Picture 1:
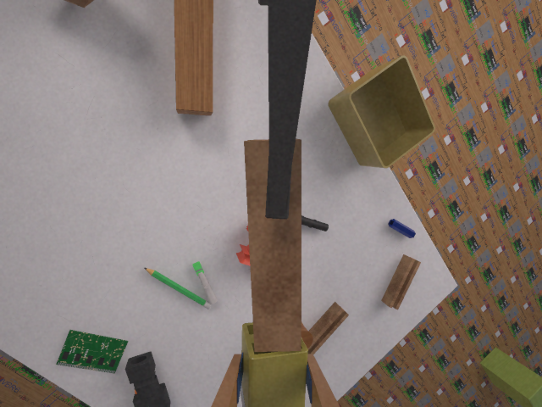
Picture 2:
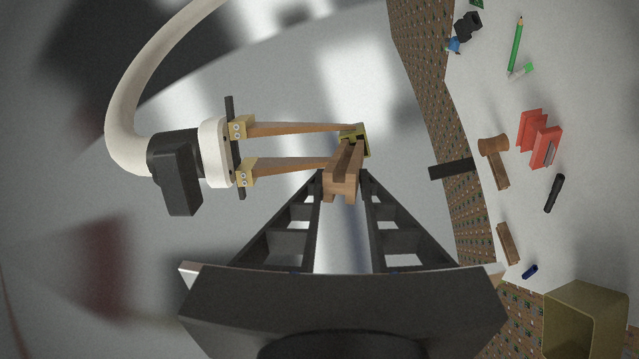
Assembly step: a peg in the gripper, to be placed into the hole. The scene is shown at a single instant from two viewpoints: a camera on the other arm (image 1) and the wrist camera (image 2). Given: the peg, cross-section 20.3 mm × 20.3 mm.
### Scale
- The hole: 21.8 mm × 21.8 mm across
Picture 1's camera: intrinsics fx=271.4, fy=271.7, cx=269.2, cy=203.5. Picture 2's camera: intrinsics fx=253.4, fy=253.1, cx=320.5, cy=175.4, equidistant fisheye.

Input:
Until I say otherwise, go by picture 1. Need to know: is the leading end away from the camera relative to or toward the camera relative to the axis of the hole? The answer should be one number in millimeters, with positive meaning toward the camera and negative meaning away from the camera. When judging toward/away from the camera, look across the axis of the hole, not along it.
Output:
+1.5

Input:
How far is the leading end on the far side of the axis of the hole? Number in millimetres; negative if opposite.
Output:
-1.5

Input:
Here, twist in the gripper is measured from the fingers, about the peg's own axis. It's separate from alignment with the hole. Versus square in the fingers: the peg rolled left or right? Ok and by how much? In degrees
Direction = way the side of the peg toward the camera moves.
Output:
0°

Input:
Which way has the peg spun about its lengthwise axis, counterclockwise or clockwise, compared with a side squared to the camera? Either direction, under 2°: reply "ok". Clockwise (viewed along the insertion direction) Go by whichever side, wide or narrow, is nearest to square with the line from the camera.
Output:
ok

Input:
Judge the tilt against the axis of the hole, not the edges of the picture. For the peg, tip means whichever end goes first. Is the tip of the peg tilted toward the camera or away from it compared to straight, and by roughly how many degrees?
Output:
Away from the camera, 6°

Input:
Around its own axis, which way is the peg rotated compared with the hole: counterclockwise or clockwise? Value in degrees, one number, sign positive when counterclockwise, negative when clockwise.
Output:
-14

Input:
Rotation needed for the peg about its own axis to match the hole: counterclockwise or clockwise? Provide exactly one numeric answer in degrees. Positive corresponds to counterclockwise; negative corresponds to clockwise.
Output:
+14

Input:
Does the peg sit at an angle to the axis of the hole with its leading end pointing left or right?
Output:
right

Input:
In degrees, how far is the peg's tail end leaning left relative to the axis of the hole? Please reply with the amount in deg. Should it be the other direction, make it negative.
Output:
+3

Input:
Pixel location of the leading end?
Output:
(277, 334)

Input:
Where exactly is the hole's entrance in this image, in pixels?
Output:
(273, 336)

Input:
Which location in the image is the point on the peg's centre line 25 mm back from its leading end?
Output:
(276, 287)

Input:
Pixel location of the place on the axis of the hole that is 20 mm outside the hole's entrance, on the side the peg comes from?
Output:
(274, 296)

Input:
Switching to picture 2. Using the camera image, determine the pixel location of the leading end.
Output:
(353, 149)

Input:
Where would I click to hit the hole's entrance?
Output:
(354, 147)

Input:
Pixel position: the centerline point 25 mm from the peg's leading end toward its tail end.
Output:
(350, 157)

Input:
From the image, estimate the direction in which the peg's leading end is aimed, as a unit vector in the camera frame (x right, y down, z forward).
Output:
[0.22, -0.36, 0.91]

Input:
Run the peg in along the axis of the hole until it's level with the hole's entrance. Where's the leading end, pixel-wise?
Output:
(353, 149)

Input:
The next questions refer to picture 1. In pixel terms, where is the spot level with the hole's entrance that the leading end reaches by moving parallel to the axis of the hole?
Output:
(277, 338)

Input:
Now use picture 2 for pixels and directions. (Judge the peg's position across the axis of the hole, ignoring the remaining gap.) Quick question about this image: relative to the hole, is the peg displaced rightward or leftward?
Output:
It's displaced leftward.

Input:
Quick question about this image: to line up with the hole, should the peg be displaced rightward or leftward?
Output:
It should be displaced rightward.

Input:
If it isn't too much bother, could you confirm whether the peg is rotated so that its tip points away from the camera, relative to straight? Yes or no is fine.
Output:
Yes
